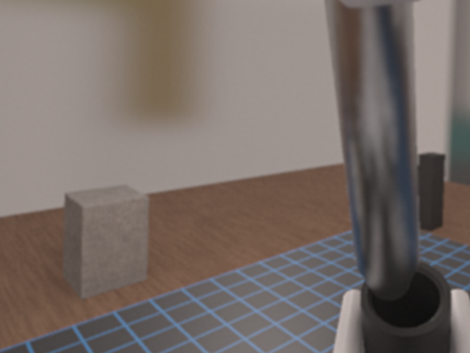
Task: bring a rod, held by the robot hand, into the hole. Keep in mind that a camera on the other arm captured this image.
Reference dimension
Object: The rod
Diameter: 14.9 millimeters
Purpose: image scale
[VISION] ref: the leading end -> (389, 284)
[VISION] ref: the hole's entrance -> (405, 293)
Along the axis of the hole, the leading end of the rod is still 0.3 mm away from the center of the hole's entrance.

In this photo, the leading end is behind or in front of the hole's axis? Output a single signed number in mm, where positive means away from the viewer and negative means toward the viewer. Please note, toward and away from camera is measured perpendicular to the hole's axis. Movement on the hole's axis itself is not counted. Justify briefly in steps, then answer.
Leading end at (389, 284), hole at (405, 293)
Gap along the axis ≈ 0.3 mm
Pushed straight in, it lands at (389, 285)
Its miss has a component of 9.2 px away from the viewer
Scale that way ≈ 3.49 px/mm
Offset = 9.2 / 3.49 = 2.6 mm
Final answer: 2.6

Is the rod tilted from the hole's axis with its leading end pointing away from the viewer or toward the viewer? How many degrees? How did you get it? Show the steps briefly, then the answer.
Leading end at (389, 284)
50 mm back along its center line: (375, 92)
If it were straight, that would be at (381, 88)
The difference has a component of 3.7 px toward the viewer
At about 1.96 px/mm, that's 3.7 / 1.96 = 1.9 mm
Its back end leans asin(1.9 / 50) = 2° that way, so its leading end points away from the viewer
Final answer: Away, 2°

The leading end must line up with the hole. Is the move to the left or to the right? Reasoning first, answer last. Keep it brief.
Leading end at (389, 284), hole at (405, 293)
Gap along the axis ≈ 0.3 mm
Pushed straight in, it lands at (389, 285)
Its miss has a component of 15.9 px to the left
Scale that way ≈ 4.25 px/mm
Offset = 15.9 / 4.25 = 3.7 mm
Final answer: Right

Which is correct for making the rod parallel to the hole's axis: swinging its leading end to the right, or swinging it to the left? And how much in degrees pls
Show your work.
Leading end at (389, 284)
50 mm back along its center line: (375, 92)
If it were straight, that would be at (381, 88)
The difference has a component of 5.3 px to the left
At about 5.32 px/mm, that's 5.3 / 5.32 = 1.0 mm
Its back end leans asin(1.0 / 50) = 1° that way, so its leading end points to the right
Final answer: Left, 1°

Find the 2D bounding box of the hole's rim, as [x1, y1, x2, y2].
[371, 267, 440, 324]

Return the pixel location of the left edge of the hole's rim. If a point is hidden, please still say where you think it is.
(371, 294)

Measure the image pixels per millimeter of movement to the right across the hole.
4.3
